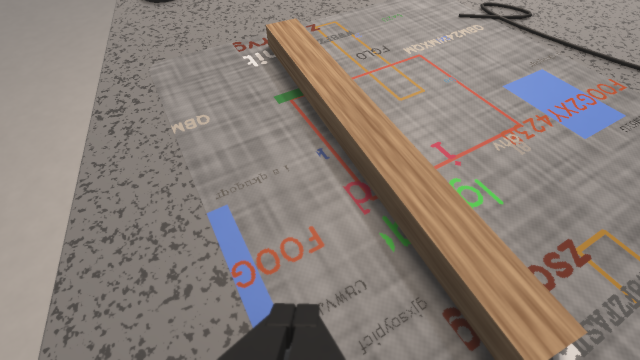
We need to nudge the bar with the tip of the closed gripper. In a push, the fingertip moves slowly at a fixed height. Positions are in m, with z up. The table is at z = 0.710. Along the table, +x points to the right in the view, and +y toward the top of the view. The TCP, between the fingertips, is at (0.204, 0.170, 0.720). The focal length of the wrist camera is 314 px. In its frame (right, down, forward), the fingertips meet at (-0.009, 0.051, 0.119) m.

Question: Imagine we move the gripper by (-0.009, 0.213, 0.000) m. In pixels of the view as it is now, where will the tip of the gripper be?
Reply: (298, 34)

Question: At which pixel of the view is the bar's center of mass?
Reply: (361, 129)

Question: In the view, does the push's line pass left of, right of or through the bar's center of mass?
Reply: Left of it

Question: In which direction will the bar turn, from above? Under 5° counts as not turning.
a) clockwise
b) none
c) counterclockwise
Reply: a

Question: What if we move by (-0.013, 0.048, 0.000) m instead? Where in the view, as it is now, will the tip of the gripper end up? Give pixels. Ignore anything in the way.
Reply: (273, 207)

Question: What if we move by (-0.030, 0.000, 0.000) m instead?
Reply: (215, 314)
